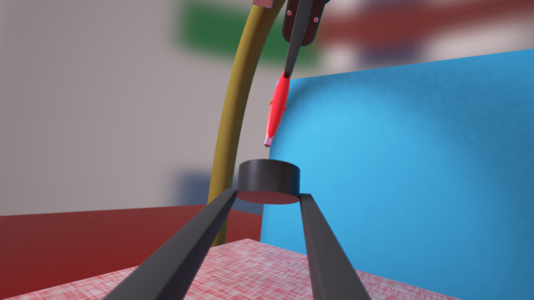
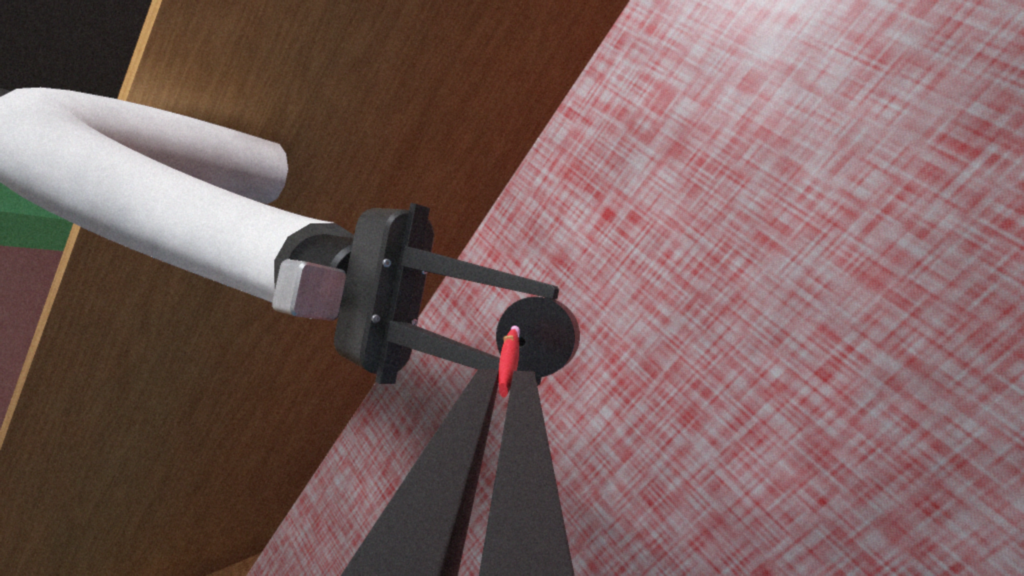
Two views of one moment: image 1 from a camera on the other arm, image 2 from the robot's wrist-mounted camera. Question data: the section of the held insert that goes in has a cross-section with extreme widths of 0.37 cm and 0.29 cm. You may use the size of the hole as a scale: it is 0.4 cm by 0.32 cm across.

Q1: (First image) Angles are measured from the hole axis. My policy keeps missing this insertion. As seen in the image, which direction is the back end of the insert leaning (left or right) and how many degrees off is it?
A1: Right, 8.2 degrees
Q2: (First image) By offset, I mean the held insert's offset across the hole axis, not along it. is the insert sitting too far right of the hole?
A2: no
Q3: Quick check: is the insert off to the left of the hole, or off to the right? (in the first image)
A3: It's off to the left.
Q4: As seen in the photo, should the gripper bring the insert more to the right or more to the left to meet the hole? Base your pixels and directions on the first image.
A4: It should bring it more to the right.
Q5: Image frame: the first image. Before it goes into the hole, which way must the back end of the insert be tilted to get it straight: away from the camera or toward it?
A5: The back end must be tilted 14.1° toward the camera.
